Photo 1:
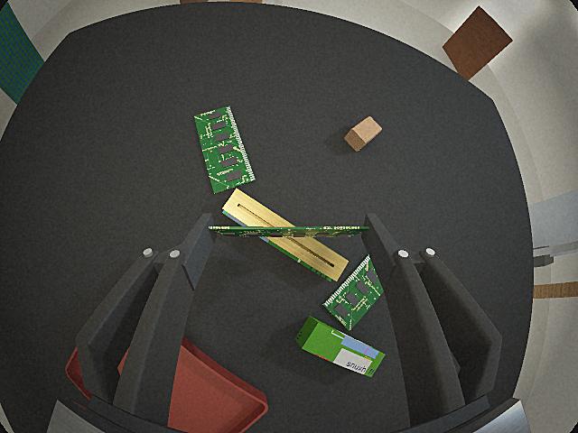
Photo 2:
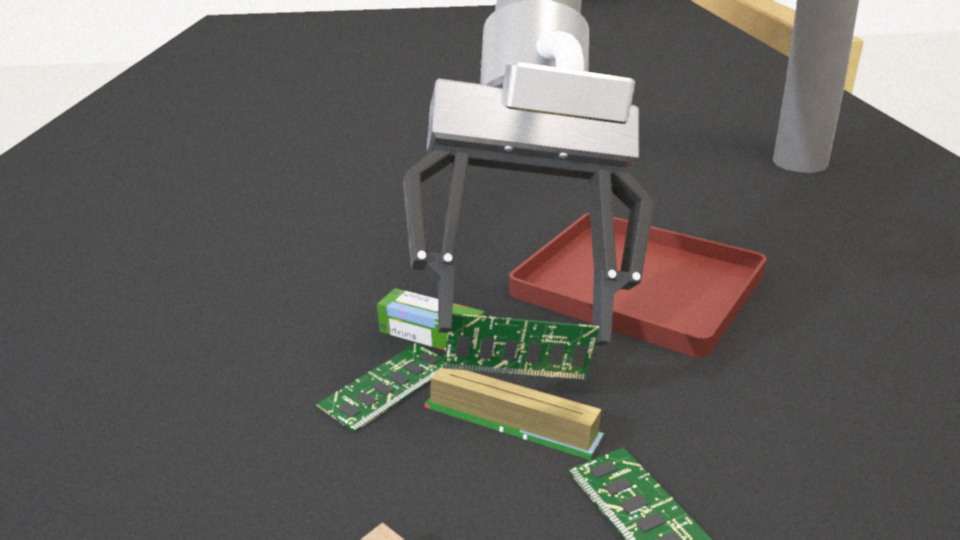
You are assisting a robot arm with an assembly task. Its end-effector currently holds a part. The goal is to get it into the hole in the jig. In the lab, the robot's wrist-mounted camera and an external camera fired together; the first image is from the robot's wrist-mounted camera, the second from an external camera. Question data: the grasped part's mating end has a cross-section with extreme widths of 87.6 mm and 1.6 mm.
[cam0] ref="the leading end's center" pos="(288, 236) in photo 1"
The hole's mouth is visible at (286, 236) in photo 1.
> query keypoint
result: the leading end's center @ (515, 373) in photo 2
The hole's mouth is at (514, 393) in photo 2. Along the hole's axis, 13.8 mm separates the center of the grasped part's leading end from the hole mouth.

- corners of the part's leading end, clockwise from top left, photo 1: (230, 234), (347, 234), (348, 236), (229, 236)
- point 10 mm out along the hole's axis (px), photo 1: (288, 236)
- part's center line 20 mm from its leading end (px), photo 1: (288, 232)
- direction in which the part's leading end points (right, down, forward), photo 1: [0.00, 0.20, 0.98]
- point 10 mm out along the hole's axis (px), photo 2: (514, 378)
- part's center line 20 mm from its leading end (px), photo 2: (521, 345)
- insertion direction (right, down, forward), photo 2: [-0.03, 0.92, 0.39]
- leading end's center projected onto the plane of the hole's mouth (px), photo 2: (513, 393)
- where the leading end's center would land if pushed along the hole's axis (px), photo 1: (286, 236)
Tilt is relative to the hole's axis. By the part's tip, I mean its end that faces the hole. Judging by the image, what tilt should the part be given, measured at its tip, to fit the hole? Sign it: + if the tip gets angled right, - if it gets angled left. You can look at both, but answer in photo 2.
8°
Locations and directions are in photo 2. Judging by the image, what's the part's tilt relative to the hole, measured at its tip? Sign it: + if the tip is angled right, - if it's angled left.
-8°
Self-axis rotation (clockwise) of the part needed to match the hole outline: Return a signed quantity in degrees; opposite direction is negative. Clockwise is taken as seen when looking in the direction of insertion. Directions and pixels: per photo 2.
32
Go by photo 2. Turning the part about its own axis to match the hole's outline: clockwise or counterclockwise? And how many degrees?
32 degrees clockwise
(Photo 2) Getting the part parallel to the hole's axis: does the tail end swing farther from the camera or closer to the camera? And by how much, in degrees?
4 degrees farther
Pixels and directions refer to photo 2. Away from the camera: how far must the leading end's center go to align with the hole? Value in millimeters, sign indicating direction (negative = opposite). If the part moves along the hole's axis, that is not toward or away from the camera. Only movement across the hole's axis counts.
0
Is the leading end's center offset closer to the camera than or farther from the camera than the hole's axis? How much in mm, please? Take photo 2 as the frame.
0 mm
